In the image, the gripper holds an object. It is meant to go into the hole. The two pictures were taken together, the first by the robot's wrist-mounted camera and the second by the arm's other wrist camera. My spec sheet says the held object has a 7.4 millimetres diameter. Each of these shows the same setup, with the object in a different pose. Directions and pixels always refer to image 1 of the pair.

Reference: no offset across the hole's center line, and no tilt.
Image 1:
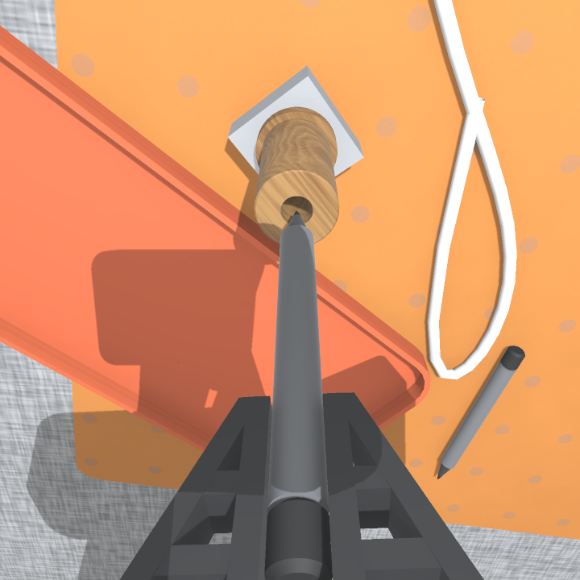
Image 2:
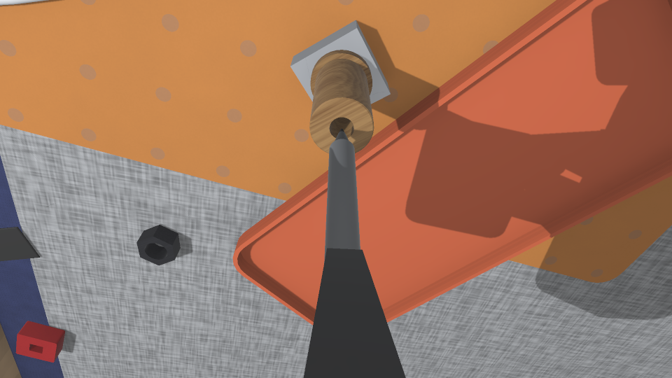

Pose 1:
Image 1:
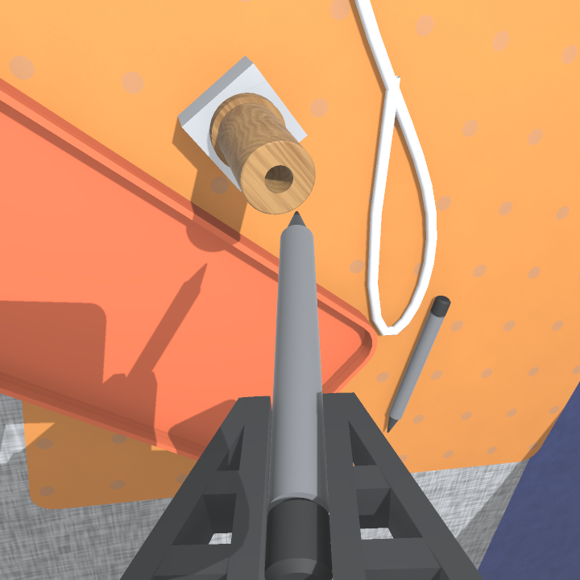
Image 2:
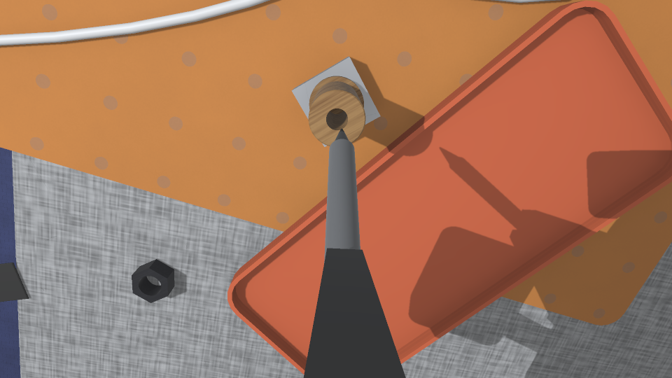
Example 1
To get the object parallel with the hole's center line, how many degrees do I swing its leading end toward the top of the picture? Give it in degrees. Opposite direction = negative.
-1

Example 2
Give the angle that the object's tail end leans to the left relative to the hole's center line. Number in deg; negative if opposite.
16

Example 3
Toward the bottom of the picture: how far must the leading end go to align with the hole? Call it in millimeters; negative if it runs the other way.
-1.4

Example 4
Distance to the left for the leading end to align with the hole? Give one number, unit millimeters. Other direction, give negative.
-0.1

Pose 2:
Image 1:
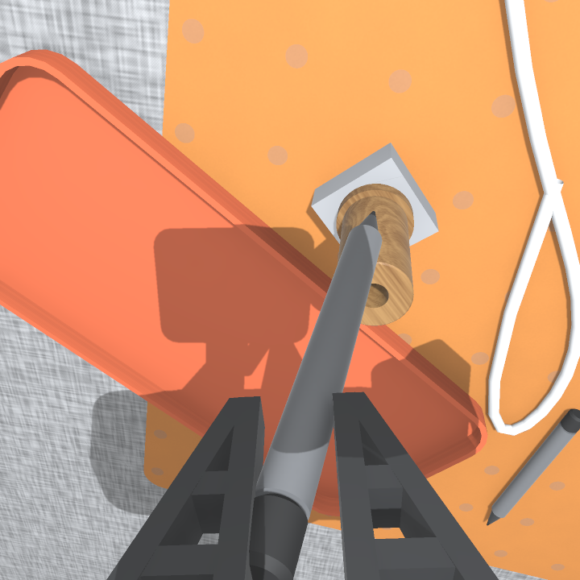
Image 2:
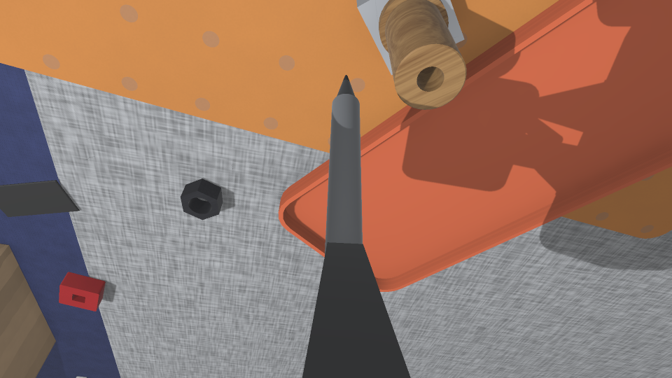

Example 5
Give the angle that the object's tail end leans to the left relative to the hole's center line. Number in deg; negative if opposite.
8

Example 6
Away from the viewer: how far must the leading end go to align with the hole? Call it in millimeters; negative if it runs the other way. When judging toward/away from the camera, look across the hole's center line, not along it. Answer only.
24.5
